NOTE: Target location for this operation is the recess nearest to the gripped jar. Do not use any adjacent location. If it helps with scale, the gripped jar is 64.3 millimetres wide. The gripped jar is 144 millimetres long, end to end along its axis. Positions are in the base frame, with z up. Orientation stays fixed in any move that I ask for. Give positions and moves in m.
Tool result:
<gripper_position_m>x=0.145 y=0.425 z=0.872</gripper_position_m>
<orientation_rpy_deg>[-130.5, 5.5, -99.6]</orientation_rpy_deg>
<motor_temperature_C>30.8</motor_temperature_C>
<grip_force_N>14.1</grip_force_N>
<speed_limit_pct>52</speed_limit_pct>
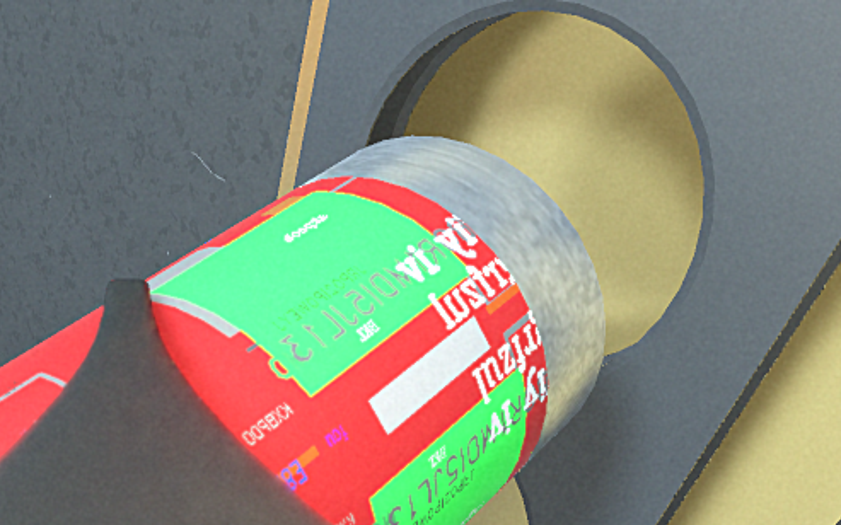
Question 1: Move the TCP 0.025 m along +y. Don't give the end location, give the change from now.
x=0.000 y=0.025 z=0.000
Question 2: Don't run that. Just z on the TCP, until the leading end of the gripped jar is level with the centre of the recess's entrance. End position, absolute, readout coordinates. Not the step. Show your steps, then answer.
Now at x=0.145 y=0.425 z=0.872
Move by x=0.000 y=0.000 z=-0.029
x: 0.145 + 0.000 = 0.145
y: 0.425 + 0.000 = 0.425
z: 0.872 - 0.029 = 0.843
=> x=0.145 y=0.425 z=0.843
